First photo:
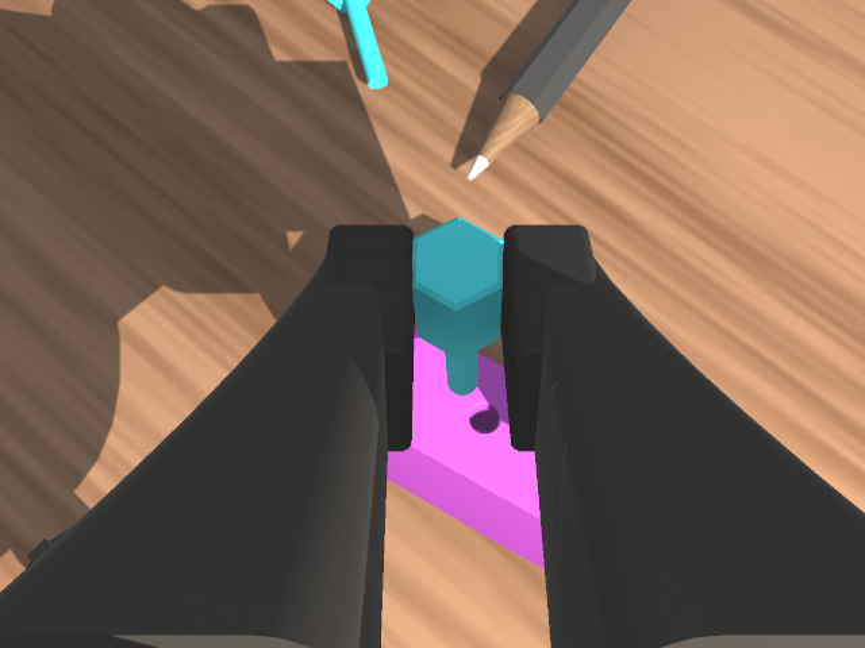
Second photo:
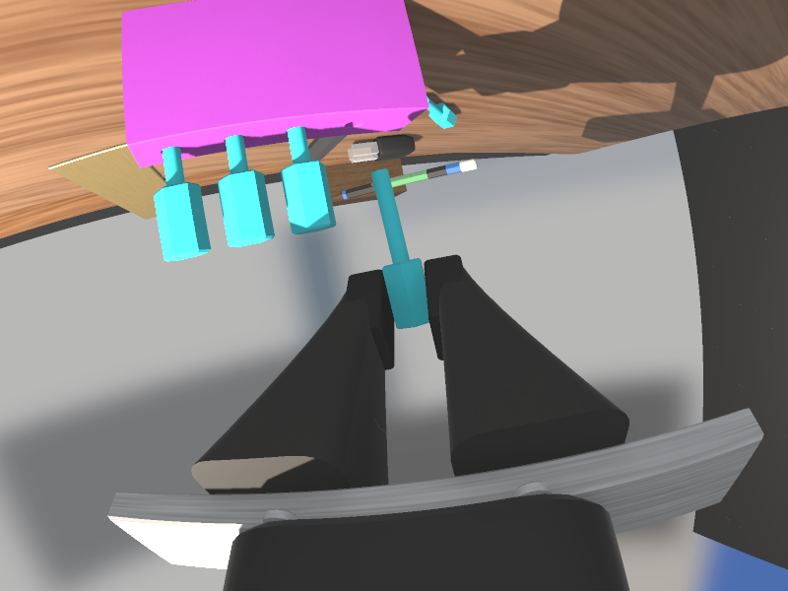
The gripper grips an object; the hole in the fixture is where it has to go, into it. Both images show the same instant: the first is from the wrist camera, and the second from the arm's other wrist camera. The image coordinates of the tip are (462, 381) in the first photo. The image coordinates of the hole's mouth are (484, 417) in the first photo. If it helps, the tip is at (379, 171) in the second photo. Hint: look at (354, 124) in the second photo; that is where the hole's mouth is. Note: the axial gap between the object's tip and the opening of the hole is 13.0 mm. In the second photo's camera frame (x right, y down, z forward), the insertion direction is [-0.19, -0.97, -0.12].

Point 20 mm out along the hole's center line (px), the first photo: (491, 373)
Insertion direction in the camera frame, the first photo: [0.00, 0.38, 0.93]
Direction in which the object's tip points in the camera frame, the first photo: [0.04, 0.37, 0.93]
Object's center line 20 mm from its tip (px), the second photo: (398, 250)
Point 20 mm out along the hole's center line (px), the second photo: (369, 201)
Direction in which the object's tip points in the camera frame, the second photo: [-0.23, -0.97, -0.11]
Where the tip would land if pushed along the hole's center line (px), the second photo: (369, 122)
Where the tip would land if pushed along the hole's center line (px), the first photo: (460, 409)

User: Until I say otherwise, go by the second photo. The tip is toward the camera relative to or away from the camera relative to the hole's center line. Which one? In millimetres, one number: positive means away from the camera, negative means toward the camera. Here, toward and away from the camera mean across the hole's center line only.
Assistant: 0.9

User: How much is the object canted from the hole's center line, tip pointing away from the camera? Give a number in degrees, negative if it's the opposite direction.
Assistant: 0.5

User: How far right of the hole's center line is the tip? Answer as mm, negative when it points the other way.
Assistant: 3.7

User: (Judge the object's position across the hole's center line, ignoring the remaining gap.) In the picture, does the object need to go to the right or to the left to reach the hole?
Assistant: It needs to go to the left.

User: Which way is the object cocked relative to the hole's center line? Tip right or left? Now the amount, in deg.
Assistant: 2.3 deg left

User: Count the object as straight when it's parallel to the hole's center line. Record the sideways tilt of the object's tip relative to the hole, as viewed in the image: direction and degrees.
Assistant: Left, 2.3°

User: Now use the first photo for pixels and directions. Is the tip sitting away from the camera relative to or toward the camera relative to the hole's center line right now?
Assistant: Away
